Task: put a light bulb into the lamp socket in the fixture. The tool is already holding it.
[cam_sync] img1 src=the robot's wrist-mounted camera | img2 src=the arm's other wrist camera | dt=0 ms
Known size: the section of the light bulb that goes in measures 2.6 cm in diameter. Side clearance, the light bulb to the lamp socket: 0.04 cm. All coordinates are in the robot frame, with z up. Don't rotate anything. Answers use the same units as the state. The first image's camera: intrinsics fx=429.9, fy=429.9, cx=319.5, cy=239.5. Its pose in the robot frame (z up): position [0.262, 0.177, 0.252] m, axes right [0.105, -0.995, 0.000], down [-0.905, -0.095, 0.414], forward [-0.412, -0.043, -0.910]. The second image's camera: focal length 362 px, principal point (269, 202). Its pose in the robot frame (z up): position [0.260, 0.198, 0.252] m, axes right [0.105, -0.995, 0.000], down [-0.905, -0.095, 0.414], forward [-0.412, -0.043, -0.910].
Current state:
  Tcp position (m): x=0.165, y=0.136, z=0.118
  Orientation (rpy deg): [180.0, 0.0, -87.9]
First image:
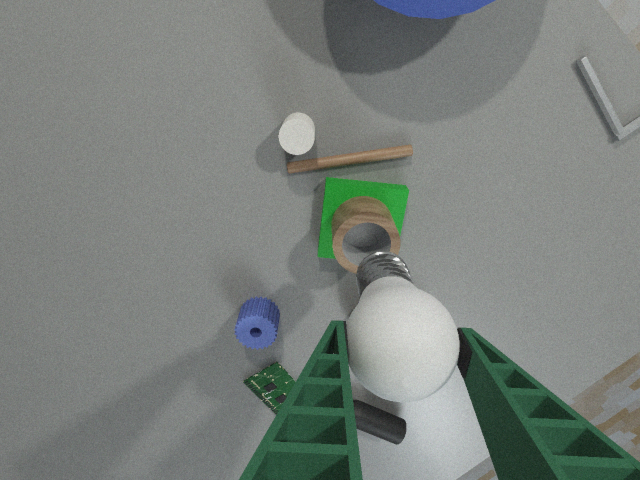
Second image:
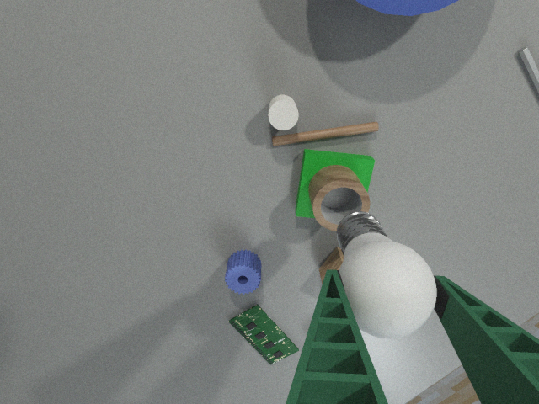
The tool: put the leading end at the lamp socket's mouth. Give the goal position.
x=0.167, y=0.141, z=0.091
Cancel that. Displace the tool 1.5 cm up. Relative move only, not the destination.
x=0.000, y=0.000, z=0.015
